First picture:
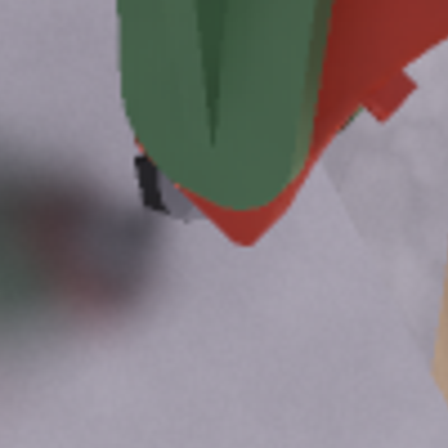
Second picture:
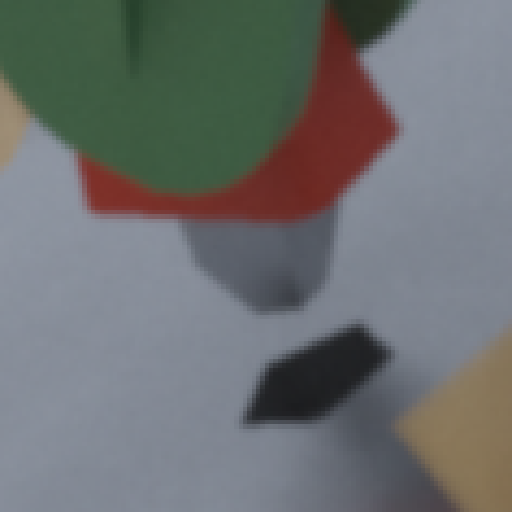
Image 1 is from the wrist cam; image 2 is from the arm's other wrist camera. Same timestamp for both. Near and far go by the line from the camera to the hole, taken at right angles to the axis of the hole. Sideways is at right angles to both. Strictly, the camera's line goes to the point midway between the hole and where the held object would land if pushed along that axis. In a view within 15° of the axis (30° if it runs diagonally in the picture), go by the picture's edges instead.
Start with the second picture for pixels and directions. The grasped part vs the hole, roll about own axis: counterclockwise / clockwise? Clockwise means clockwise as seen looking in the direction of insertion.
Counterclockwise
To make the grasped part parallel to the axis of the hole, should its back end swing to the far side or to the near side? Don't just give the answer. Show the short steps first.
If it were straight, the grasped part would be seen about 65° from end-on
It's seen about 62° from end-on
Its back end leans 65 - 62 = 3° to the near side, so its tip points to the far side
So: Far side
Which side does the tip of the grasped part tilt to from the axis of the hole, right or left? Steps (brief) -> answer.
Tip at [288, 293]
10 mm back along its center line: [235, 157]
If it were straight, that would be at [213, 162]
The difference has a component of 21.7 px right
At about 16.53 px/mm, that's 21.7 / 16.53 = 1.3 mm
Its back end leans asin(1.3 / 10) = 7° that way, so its tip points left
So: Left
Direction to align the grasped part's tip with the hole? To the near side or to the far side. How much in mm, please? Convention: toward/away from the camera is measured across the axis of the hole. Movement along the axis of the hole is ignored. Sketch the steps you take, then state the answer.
The second picture: tip at [288, 293], hole at [315, 377]
The first picture: tip at [180, 204], hole at [168, 182]
Let g be the gap along the axis, d the offset away from the second picture's camera, and s the offset to the right in the second picture
s ≈ 1.1 mm
In the second picture it looks 5.3 mm out along the axis: 0.9 g + 0.44 d = 5.3
In the first picture it looks 3.0 mm across the axis (down is positive): 0.8 d - 0.61 s = 3.0
Solving: g = 3.6 mm, d = 4.6 mm
So: 4.6 mm to the near side
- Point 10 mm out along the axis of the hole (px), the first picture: [212, 149]
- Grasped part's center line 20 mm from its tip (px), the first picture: [255, 122]
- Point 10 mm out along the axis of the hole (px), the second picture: [239, 245]
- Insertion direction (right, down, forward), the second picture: [0.49, 0.81, 0.33]
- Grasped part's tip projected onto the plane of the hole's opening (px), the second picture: [314, 339]
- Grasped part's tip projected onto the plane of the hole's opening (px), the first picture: [165, 215]
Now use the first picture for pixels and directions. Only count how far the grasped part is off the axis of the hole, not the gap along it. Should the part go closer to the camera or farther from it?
Farther
